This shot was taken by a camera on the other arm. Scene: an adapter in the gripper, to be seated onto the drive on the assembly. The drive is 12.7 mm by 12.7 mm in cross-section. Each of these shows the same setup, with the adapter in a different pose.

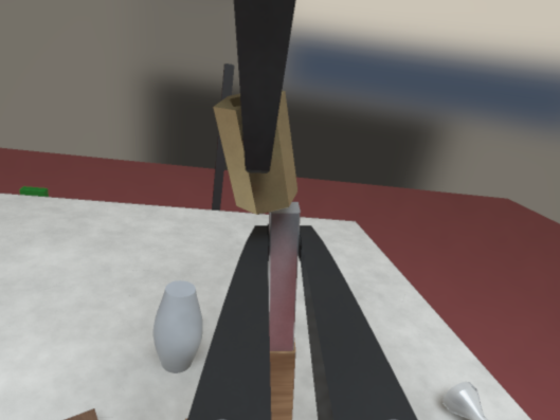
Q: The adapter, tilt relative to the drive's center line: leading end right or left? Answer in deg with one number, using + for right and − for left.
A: +9
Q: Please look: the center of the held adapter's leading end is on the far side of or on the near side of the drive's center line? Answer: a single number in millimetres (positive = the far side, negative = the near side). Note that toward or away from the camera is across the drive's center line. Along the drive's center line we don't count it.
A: -3.5
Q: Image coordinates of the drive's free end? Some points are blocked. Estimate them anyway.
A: (284, 207)
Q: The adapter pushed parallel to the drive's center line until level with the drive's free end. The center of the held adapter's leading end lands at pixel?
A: (267, 210)

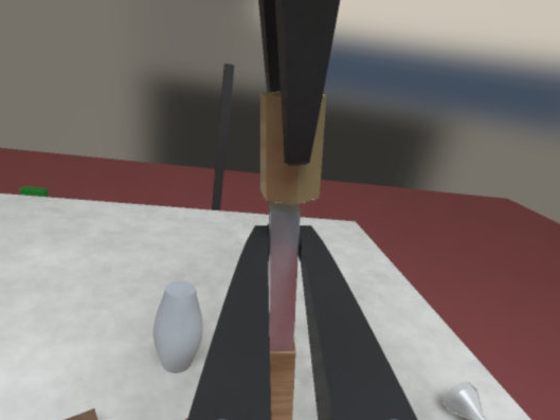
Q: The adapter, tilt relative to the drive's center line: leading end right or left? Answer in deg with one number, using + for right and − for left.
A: 0
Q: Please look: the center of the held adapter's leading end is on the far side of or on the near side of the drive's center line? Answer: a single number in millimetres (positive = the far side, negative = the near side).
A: +3.3
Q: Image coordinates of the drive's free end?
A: (284, 207)
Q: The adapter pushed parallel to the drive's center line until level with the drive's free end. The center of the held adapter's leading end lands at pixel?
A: (288, 204)

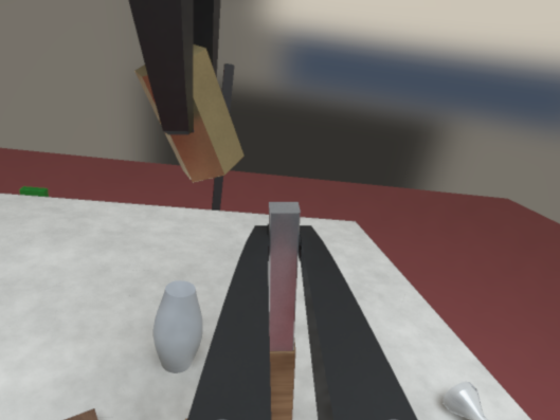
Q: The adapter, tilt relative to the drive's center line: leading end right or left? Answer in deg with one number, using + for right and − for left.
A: +17
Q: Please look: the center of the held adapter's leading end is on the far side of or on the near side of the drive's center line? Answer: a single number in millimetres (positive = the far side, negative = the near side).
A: -0.8
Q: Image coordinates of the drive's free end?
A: (284, 207)
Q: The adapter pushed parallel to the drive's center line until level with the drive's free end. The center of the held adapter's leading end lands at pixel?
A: (215, 208)

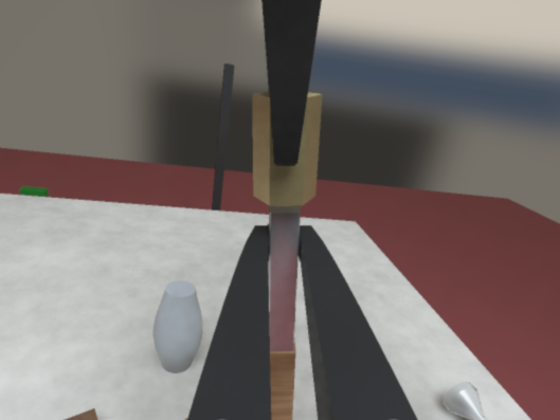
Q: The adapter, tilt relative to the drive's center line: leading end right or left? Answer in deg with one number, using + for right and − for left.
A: 0
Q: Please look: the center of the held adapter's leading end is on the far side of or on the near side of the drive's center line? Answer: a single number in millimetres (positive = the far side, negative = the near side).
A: 0.0
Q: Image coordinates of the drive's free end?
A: (284, 207)
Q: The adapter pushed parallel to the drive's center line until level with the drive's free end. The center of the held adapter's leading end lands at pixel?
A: (284, 207)

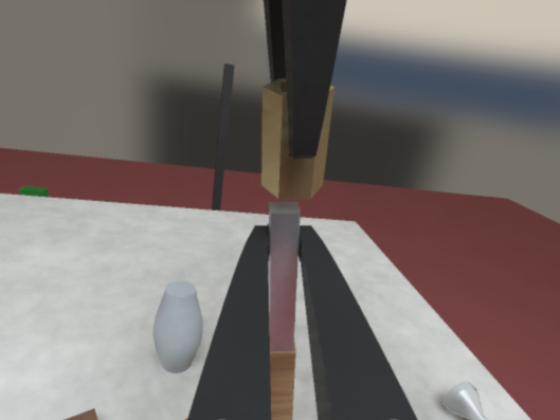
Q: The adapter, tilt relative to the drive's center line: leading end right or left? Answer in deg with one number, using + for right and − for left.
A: -1
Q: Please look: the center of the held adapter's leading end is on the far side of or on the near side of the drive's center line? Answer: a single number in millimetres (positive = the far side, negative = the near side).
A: +4.2
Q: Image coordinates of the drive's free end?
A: (284, 207)
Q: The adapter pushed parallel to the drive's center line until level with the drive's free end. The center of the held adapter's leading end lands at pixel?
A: (291, 203)

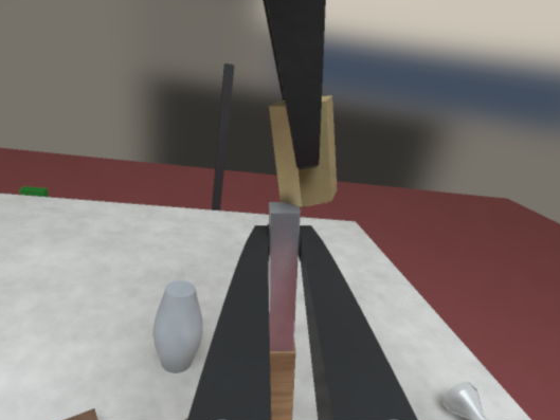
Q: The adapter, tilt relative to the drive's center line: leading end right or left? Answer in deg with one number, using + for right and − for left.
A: +8
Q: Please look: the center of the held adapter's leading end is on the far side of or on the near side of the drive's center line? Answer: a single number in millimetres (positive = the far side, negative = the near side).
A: +9.6
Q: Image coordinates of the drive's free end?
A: (284, 207)
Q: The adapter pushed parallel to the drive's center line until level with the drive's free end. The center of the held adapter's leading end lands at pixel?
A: (308, 200)

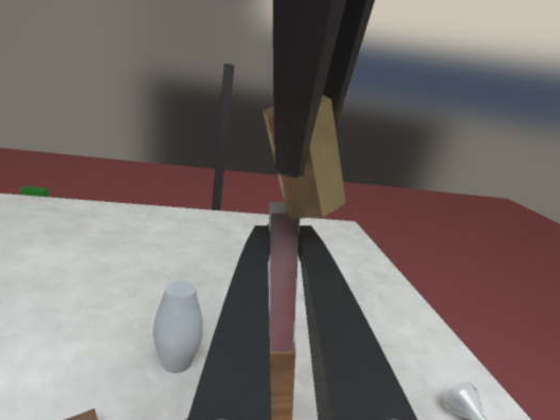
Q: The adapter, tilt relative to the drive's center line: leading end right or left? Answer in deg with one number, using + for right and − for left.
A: +13
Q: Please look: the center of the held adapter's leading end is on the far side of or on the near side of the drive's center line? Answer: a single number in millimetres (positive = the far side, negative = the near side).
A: -3.8
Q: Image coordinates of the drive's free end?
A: (284, 207)
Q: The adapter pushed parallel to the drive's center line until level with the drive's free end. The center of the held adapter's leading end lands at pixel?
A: (313, 211)

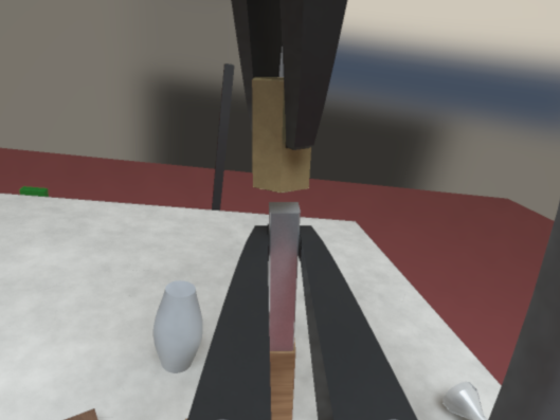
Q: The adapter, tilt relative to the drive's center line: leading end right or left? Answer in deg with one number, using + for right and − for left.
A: 0
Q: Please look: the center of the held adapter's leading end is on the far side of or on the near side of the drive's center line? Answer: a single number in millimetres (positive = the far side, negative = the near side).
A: +2.3
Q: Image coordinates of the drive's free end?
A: (284, 207)
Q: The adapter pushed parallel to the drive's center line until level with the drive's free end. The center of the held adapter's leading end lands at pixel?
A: (280, 205)
